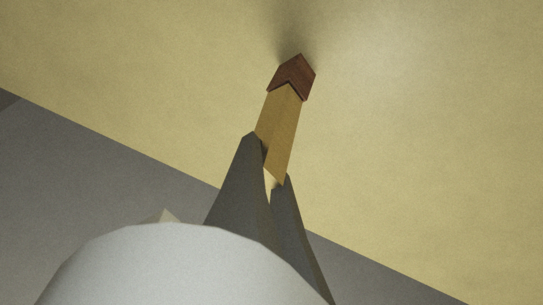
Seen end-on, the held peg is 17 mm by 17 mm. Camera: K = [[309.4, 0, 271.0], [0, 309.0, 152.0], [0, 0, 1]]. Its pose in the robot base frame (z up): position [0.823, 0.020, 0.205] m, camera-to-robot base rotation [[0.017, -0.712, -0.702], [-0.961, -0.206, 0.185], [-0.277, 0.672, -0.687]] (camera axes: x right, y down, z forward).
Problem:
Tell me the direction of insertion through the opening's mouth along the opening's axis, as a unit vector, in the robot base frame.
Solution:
[0.00, 0.00, -1.00]
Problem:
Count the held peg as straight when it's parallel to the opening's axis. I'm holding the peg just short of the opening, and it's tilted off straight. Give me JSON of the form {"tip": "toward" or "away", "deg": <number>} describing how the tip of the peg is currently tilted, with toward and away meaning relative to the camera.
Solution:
{"tip": "toward", "deg": 3}
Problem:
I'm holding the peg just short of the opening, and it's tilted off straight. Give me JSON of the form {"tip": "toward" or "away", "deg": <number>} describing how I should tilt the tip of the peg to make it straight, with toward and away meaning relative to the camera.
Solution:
{"tip": "away", "deg": 3}
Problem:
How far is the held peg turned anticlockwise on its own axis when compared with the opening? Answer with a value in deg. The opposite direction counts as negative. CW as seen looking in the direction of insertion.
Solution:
-3
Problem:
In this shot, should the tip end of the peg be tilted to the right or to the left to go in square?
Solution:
It should be tilted to the right.
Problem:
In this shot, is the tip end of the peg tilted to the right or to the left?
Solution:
It's tilted to the left.
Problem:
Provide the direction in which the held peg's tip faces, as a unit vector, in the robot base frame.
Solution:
[0.08, 0.07, -0.99]
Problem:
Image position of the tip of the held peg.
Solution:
(285, 97)
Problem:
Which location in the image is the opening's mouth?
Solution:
(286, 95)
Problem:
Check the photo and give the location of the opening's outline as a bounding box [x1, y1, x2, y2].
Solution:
[268, 79, 303, 110]
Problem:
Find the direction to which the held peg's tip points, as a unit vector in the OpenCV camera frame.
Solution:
[0.21, -0.74, 0.64]
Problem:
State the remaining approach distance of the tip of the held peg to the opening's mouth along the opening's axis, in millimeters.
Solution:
2 mm
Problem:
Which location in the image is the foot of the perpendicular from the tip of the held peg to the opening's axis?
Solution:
(285, 97)
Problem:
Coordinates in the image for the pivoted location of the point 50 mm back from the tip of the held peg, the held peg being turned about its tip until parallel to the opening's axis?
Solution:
(262, 147)
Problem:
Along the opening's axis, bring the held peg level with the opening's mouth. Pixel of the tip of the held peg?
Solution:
(286, 95)
